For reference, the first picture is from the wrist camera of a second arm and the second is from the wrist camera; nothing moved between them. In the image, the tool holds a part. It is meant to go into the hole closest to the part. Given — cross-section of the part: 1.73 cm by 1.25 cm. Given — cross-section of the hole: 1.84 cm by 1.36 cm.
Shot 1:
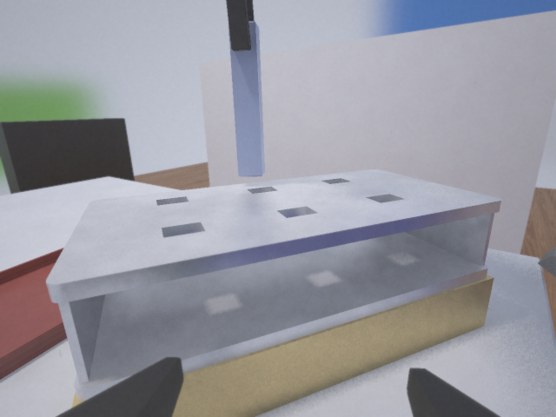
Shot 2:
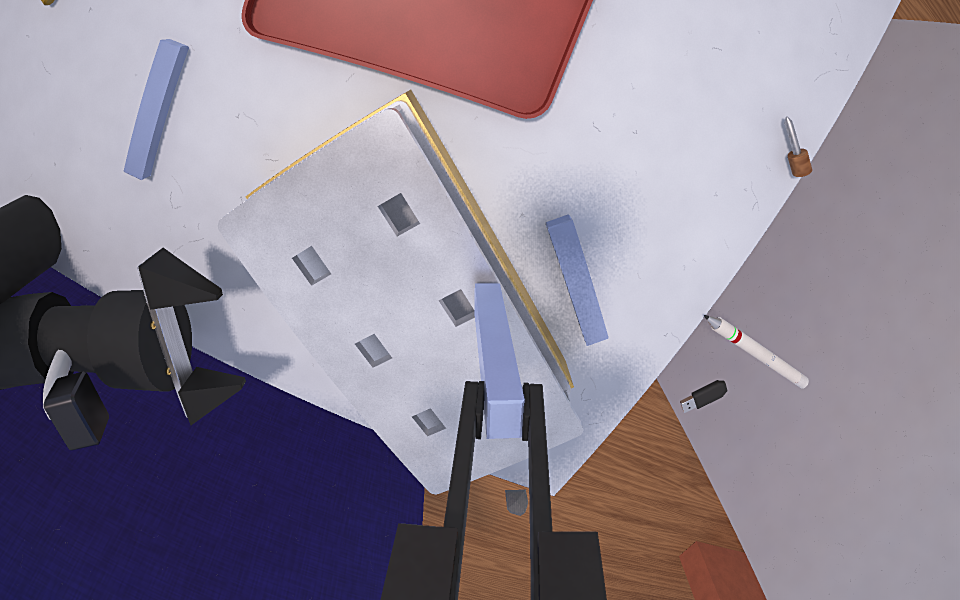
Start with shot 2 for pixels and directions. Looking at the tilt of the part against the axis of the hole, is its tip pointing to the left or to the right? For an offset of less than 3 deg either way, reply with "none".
none
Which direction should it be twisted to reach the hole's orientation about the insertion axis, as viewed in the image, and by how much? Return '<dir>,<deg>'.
counterclockwise,29
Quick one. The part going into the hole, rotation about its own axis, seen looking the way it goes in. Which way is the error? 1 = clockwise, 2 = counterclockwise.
1
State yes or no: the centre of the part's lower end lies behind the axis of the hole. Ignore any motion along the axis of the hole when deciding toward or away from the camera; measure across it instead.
no
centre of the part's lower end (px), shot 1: (252,175)
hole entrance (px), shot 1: (262,189)
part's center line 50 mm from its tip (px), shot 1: (248,102)
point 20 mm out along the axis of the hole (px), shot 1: (261,160)
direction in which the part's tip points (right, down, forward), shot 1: [0.03, 0.96, 0.28]
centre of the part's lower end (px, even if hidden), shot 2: (486,298)
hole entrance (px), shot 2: (458,308)
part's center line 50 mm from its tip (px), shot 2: (494,349)
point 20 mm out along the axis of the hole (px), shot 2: (458,327)
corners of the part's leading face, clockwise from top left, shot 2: (476,284), (497,284), (497,311), (476,311)
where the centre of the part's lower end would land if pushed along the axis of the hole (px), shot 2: (486,291)
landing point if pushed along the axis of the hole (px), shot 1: (252,185)
